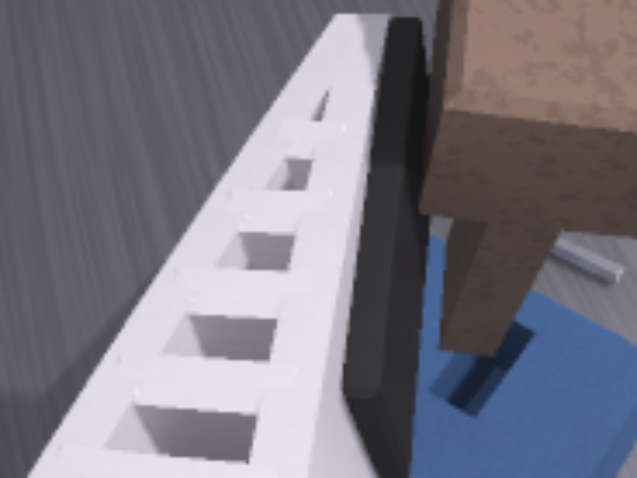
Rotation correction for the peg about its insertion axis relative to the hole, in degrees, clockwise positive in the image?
+31
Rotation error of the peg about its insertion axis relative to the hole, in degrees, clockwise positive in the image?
-31
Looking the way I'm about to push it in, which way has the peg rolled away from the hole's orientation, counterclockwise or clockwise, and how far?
Counterclockwise, 31°.
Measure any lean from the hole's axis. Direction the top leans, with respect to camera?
Toward the camera.
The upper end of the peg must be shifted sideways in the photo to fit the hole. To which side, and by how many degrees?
Left, 11°
